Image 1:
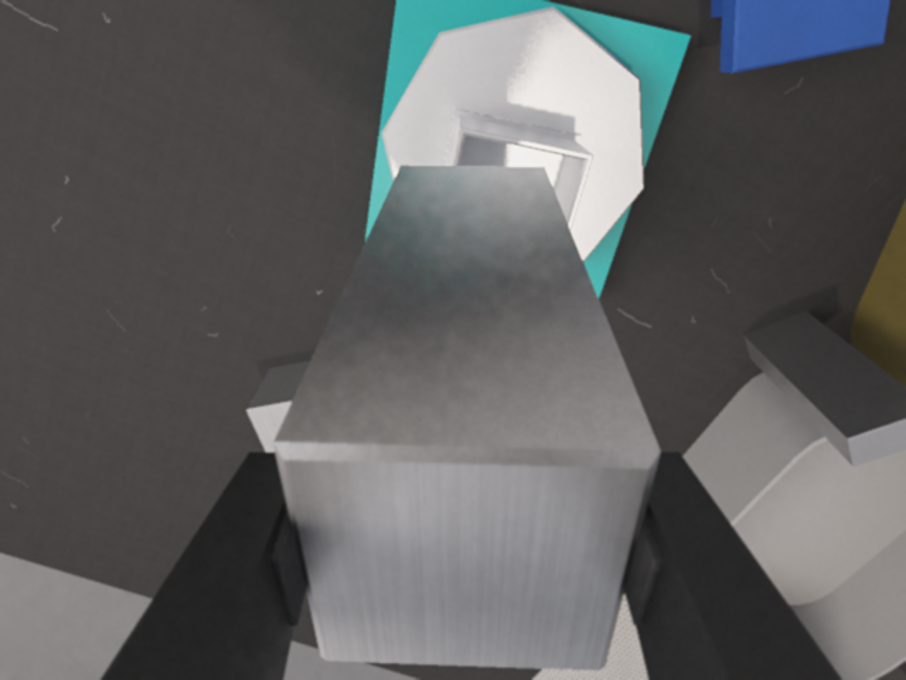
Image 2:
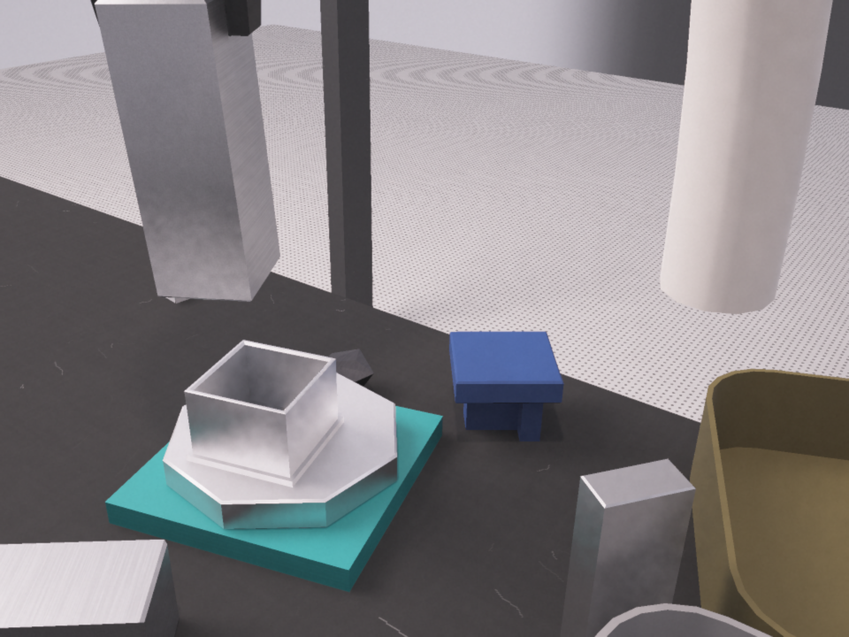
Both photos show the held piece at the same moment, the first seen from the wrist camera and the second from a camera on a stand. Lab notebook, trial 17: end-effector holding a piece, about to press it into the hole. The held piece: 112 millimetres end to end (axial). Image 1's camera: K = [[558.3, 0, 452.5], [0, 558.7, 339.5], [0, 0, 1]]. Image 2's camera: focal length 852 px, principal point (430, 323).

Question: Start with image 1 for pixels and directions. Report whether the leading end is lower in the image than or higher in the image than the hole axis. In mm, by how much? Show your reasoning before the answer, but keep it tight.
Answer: Leading end at (471, 233), hole at (510, 208)
Gap along the axis ≈ 41.8 mm
Pushed straight in, it lands at (467, 197)
Its miss has a component of 11.3 px toward the top of the picture
Scale that way ≈ 2.83 px/mm
Offset = 11.3 / 2.83 = 4.0 mm
=> 4.0 mm higher
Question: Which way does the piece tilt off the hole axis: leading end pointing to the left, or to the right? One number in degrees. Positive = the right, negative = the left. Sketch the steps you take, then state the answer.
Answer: Leading end at (471, 233)
50 mm back along its center line: (469, 318)
If it were straight, that would be at (478, 305)
The difference has a component of 8.8 px to the left
At about 4.81 px/mm, that's 8.8 / 4.81 = 1.8 mm
Its tail end leans asin(1.8 / 50) = 2° that way, so its leading end points to the right
=> 2
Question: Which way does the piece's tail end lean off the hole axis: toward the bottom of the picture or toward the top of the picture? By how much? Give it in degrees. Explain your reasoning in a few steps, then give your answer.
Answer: Leading end at (471, 233)
50 mm back along its center line: (469, 318)
If it were straight, that would be at (478, 305)
The difference has a component of 12.9 px toward the bottom of the picture
At about 4.37 px/mm, that's 12.9 / 4.37 = 3.0 mm
Its tail end leans asin(3.0 / 50) = 3° that way, so its leading end points toward the top of the picture
=> 3 degrees down
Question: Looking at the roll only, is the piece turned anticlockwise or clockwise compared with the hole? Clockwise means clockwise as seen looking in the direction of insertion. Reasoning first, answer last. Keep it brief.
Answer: Across its leading end, its midline runs from (408, 232) to (534, 233)
Matched to the hole, that would run from (409, 220) to (532, 245)
So it's rolled about 11° anticlockwise
=> anticlockwise
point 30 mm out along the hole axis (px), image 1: (519, 234)
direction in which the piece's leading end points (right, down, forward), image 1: [0.04, -0.52, 0.85]
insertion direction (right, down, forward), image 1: [0.00, -0.47, 0.88]
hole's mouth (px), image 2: (262, 373)
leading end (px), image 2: (222, 277)
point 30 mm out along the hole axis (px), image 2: (257, 311)
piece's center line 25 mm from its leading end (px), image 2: (212, 221)
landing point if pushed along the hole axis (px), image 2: (231, 365)
